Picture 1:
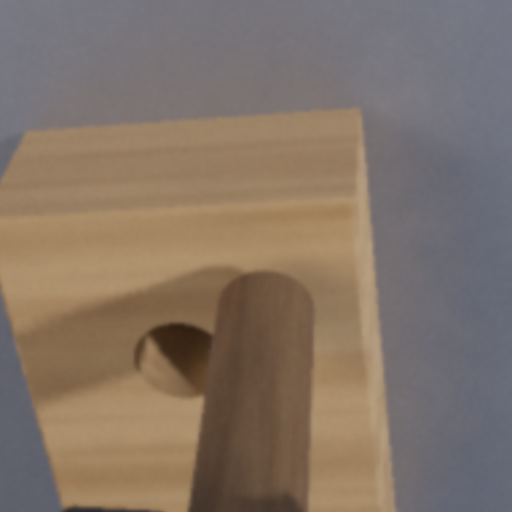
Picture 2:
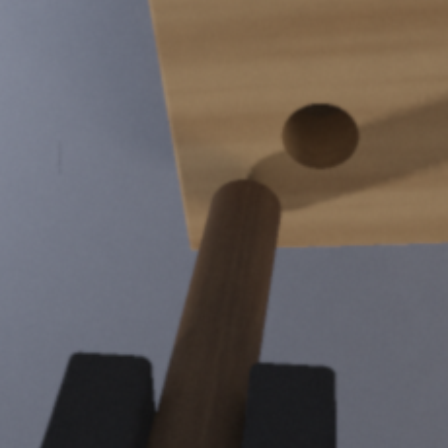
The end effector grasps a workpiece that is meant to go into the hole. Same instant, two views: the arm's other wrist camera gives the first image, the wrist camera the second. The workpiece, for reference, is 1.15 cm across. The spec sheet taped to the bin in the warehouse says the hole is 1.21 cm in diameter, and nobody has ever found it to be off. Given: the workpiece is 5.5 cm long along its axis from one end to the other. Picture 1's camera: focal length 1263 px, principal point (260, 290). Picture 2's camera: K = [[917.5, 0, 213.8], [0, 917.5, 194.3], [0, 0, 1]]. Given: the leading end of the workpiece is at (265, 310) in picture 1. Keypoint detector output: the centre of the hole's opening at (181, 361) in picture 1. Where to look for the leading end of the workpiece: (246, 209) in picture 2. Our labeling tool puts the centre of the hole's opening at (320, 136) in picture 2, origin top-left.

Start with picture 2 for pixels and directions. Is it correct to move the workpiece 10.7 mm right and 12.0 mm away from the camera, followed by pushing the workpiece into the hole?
No. That move goes the wrong way. Tilt the workpiece's back end 2.0° right, pivoting on its tip. Move the workpiece 10.7 mm right and 12.0 mm toward the camera. Then slide it straight in.

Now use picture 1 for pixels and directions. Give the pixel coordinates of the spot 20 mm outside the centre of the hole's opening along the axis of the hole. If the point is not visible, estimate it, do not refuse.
(156, 468)

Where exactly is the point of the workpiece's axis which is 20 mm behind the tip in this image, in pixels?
(256, 420)

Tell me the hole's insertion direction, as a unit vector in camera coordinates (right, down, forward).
[0.09, -0.56, 0.82]

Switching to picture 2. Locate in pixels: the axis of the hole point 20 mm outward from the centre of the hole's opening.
(318, 210)

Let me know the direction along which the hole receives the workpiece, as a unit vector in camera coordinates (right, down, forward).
[0.11, -0.56, 0.82]

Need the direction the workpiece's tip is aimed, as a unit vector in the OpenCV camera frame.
[0.15, -0.56, 0.82]

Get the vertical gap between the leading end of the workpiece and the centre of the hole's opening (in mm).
4.4

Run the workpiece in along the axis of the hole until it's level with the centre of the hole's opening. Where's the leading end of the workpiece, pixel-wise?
(248, 193)

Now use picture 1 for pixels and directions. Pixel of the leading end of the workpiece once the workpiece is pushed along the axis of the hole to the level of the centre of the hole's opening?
(269, 289)
